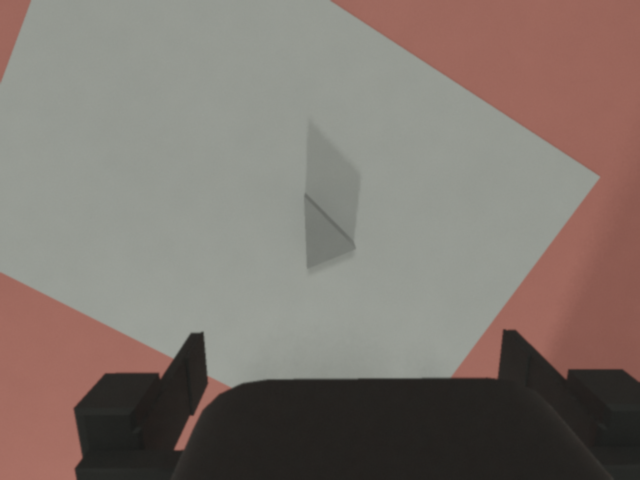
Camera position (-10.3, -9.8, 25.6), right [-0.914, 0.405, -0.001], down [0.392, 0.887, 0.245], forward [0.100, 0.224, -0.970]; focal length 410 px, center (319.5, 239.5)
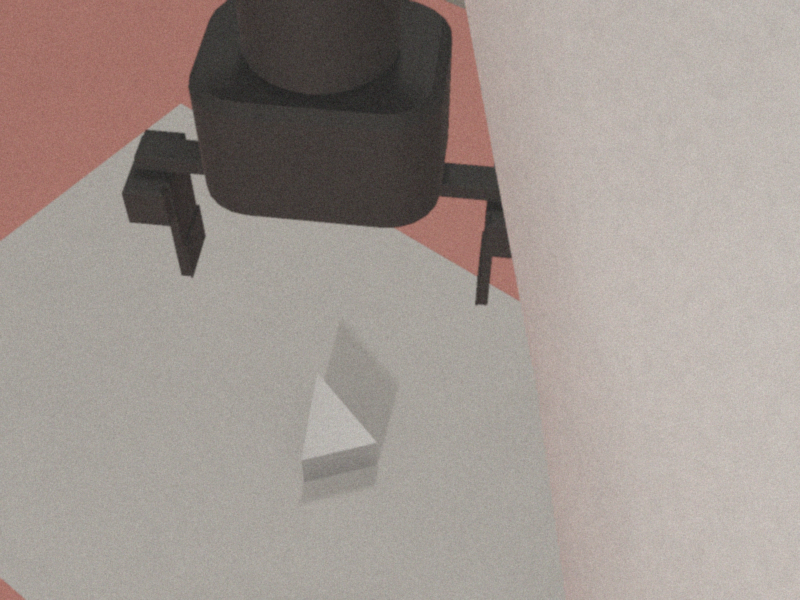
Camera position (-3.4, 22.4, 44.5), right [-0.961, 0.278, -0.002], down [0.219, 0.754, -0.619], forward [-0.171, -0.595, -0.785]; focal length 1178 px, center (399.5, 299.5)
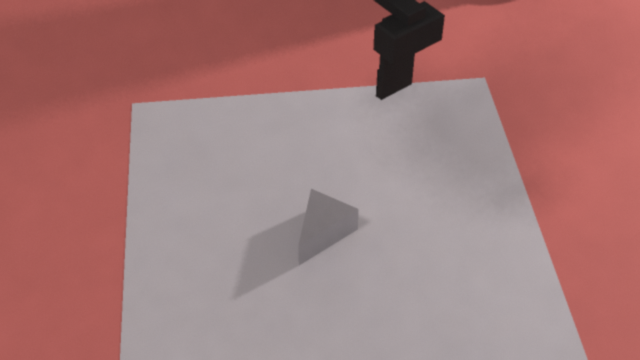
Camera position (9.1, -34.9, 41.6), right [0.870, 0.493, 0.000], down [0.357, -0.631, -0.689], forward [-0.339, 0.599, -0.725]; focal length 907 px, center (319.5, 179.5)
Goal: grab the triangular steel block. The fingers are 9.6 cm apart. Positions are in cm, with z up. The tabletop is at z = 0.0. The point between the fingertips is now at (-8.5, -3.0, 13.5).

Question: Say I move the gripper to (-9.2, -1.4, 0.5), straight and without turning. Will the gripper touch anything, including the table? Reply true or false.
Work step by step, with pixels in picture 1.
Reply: Path of the gripper's tip: (352, 356) to (357, 267)
Height above the table: 13.5 cm to 0.5 cm
Nothing is in the way.
Answer: false

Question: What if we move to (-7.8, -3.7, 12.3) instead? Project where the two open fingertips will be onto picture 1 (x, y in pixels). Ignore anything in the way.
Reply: (189, 328) and (460, 326)

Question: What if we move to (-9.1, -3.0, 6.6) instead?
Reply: (254, 279) and (450, 277)

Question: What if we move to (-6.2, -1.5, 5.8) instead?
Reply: (220, 320) and (403, 318)
